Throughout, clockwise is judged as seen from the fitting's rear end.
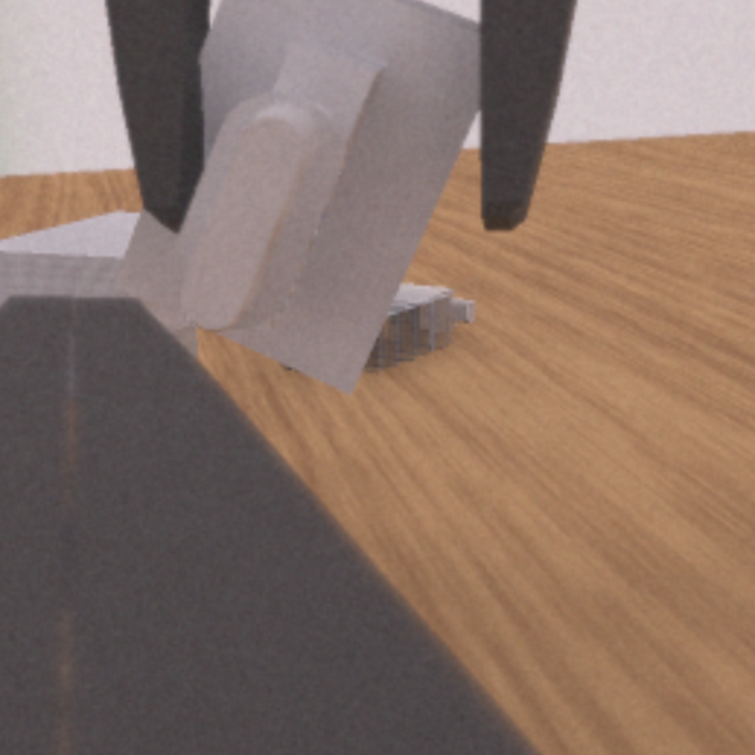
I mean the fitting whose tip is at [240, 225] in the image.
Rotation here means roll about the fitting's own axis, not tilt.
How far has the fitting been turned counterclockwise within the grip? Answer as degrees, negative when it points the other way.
25
